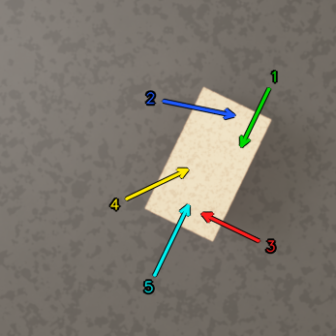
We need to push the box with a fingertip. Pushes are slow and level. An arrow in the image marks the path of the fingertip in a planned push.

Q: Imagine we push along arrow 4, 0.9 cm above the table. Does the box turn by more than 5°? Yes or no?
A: Yes
